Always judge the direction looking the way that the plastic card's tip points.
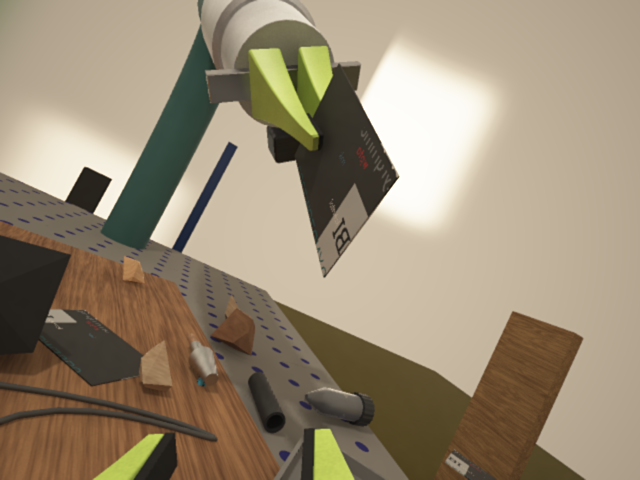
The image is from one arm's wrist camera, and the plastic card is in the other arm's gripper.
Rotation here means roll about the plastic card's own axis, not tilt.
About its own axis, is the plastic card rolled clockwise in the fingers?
No
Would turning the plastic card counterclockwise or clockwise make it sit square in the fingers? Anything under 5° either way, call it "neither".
Clockwise
